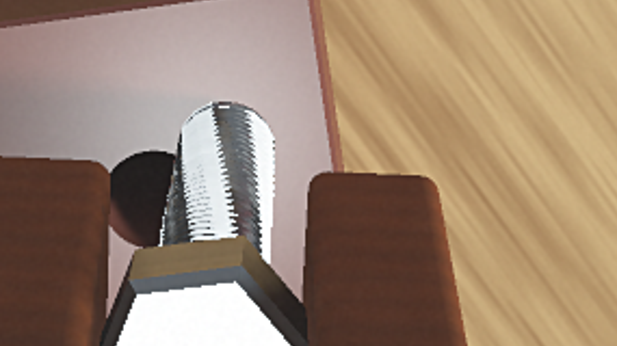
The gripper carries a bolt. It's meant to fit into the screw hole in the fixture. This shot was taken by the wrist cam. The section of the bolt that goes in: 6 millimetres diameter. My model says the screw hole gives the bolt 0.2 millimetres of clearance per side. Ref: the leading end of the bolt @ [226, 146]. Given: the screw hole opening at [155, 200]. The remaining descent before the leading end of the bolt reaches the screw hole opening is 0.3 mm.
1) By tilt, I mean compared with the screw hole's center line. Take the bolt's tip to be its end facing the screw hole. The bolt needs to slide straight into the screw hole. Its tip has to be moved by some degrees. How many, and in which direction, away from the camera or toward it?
2 degrees, toward the camera.
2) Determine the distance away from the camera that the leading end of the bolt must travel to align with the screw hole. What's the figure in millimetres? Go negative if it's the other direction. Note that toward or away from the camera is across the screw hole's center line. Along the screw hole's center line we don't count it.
3.8
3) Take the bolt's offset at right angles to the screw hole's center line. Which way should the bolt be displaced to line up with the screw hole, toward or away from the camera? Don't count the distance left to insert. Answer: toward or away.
away
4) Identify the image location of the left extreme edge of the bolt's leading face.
[178, 143]
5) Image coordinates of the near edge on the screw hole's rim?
[157, 150]
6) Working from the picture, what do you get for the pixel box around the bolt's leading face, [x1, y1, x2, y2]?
[179, 100, 274, 192]
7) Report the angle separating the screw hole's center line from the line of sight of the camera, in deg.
21
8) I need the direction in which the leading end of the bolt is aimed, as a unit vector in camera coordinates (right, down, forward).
[-0.02, -0.37, 0.93]
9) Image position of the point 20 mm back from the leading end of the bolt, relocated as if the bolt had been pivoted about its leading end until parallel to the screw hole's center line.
[223, 273]
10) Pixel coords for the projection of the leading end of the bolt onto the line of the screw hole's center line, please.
[154, 202]
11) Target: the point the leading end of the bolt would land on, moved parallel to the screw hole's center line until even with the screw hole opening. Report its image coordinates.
[227, 145]
